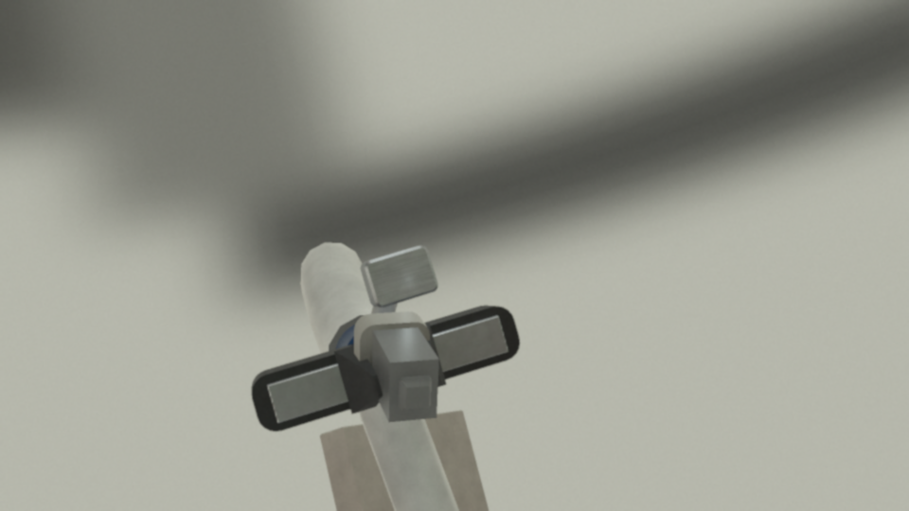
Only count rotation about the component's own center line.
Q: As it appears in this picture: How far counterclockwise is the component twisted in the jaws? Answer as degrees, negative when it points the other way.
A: -14
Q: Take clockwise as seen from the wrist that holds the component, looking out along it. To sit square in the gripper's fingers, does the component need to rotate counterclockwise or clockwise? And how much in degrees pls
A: Clockwise, 14°
